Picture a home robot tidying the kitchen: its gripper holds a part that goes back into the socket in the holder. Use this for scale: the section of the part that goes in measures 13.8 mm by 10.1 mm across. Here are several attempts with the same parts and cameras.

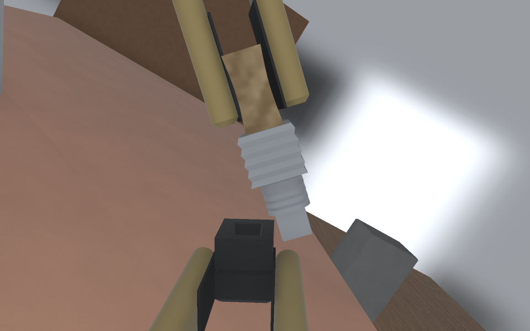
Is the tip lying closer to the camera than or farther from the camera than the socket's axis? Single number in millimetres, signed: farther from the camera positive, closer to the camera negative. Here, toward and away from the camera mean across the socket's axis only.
-7.5

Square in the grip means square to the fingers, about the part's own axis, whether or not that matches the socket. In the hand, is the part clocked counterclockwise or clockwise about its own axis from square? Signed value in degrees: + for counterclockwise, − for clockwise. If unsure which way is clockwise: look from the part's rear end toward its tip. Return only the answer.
-10

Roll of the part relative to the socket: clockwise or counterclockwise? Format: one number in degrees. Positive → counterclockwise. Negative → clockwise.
1
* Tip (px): (296, 231)
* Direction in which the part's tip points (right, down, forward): [0.29, 0.95, 0.14]
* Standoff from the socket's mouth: 1.7 mm

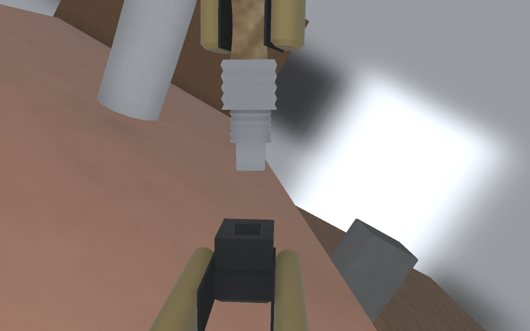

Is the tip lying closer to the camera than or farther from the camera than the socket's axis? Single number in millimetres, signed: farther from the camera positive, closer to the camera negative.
3.9

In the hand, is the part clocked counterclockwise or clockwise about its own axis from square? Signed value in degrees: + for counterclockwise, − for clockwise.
23

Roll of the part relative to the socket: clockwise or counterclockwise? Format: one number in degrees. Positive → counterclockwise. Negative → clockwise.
2
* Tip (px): (251, 167)
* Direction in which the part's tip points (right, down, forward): [0.00, 0.99, 0.17]
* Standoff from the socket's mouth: 22.3 mm

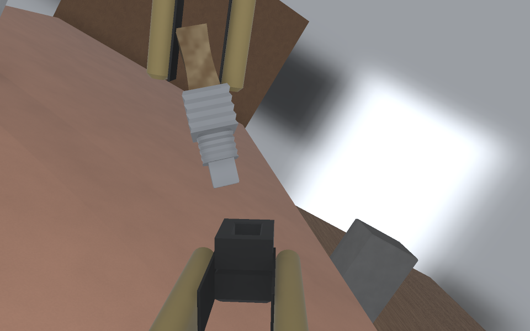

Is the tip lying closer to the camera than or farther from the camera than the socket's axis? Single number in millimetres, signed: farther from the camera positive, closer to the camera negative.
15.8

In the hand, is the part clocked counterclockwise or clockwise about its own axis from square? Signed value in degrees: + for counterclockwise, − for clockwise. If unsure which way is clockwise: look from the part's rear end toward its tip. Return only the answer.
2

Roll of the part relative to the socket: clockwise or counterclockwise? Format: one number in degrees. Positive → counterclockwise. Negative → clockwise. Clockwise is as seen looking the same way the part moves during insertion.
12
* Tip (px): (226, 185)
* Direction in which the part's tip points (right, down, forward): [0.23, 0.97, -0.04]
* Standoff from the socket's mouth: 12.9 mm

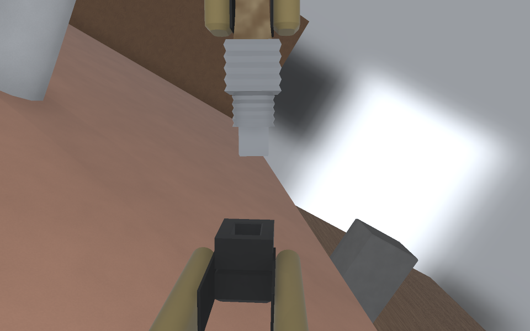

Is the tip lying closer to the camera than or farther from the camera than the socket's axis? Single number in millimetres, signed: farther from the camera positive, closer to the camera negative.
-0.4

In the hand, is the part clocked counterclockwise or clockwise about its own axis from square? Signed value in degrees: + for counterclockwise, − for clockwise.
3

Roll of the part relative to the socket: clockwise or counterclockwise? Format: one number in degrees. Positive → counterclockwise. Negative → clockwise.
3
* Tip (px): (254, 154)
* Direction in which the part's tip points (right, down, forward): [0.01, 0.99, 0.13]
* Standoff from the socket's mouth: 27.7 mm
